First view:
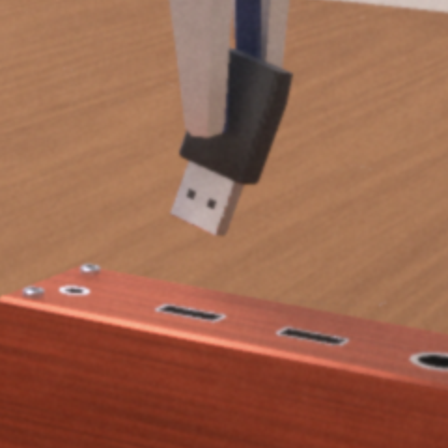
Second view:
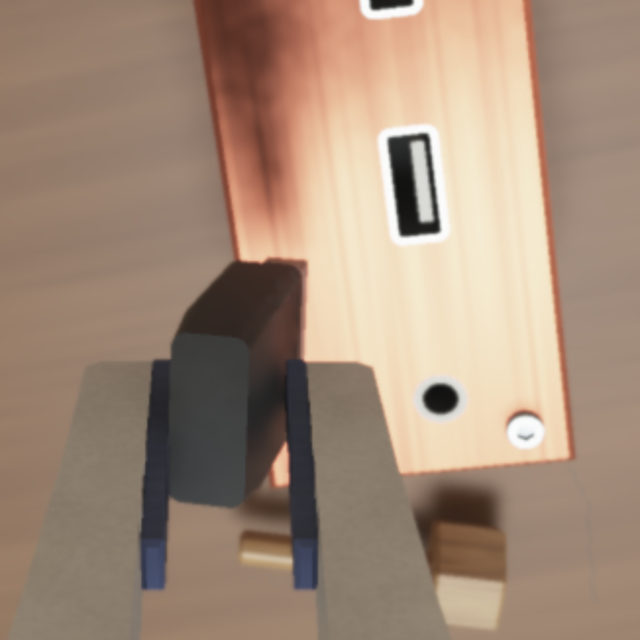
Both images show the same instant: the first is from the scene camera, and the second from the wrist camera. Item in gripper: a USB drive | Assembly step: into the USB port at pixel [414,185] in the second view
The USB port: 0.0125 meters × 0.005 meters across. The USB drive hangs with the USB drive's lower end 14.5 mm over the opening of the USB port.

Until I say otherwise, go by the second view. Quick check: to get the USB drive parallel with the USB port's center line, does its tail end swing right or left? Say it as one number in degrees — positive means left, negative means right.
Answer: -9
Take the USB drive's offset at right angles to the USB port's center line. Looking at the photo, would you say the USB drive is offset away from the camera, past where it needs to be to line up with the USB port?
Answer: Yes
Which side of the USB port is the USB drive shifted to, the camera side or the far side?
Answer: The far side, 8 mm.
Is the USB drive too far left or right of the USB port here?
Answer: left
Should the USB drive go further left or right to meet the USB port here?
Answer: right
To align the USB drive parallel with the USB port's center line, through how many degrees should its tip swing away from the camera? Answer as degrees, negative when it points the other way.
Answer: -12
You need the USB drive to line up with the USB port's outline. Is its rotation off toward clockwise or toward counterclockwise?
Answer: It's off toward clockwise.
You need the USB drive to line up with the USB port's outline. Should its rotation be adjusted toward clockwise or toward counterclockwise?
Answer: It should be adjusted toward counterclockwise.
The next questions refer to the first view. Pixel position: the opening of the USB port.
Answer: (190, 313)
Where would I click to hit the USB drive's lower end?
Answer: (197, 225)
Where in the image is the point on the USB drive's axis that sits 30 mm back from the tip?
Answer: (247, 86)
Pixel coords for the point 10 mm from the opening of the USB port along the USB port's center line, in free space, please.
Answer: (194, 265)
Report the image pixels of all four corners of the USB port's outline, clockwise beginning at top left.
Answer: (157, 310), (168, 305), (223, 316), (212, 321)
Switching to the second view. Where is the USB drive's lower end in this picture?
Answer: (285, 313)
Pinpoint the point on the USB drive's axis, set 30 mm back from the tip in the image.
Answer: (221, 401)
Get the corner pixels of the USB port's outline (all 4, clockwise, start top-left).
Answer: (384, 135), (430, 130), (443, 234), (398, 239)
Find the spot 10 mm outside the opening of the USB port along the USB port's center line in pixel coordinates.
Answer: (417, 223)
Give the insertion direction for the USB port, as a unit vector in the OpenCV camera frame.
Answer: [0.06, -0.32, 0.95]
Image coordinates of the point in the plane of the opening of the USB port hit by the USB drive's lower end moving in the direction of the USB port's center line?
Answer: (289, 253)
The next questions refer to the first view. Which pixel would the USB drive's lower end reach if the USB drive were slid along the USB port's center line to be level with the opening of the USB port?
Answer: (192, 293)
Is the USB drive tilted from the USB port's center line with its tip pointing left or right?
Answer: left
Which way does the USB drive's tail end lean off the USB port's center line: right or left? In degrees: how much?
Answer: right, 15 deg
